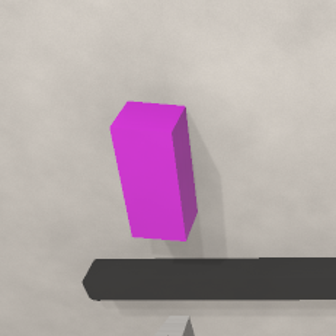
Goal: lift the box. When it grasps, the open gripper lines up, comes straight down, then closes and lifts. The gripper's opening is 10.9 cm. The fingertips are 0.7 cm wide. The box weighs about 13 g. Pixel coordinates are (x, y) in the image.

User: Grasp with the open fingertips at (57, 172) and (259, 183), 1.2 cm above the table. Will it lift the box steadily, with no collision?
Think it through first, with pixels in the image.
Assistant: Way in: clear.
The fingers overlap it by 1.2 cm from their tips.
Width at the pads: 2.9 cm
Once gripped, the pads press on it head-on.
Weight: about 13 g
Center of mass: (157, 173), 0.3 cm horizontally from the middle of where it's gripped
The pads can hold that.
Answer: Yes.
